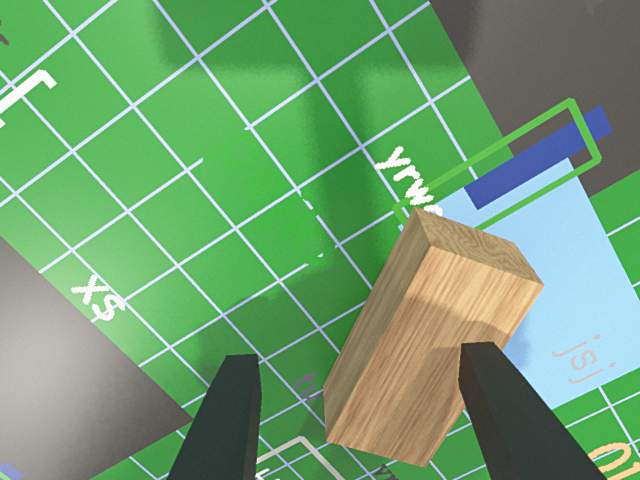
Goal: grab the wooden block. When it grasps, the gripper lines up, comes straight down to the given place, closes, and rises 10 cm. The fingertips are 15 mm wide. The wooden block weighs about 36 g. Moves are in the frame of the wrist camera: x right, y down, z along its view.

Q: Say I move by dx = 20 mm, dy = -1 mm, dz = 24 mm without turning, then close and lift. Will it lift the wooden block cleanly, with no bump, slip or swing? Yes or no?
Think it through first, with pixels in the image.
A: Open fingertips: (333, 350) and (506, 341)
Their height above the table: 14 mm
Way in: clear.
The fingers overlap it by 10 mm from their tips.
Width at the pads: 42 mm
Once gripped, the pads press on it about 10° from head-on.
Weight: about 36 g
Center of mass: (419, 342), 0 mm horizontally from the middle of where it's gripped
The pads can hold that.
Answer: Yes

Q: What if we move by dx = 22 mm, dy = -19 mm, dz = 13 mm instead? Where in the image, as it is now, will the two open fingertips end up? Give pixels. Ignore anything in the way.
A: (341, 293) and (526, 283)

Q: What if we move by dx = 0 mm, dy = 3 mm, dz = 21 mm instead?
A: (267, 366) and (442, 357)

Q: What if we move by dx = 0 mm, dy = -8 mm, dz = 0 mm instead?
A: (259, 342) and (459, 332)

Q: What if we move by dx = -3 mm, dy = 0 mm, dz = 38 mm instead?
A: (262, 346) and (422, 337)

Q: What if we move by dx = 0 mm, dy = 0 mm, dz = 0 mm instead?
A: (259, 372) and (459, 362)

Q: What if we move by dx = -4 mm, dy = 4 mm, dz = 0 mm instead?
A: (245, 388) and (445, 378)

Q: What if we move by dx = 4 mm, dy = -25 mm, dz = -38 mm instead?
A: (262, 290) and (529, 276)

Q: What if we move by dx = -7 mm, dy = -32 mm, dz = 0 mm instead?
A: (234, 250) and (434, 240)
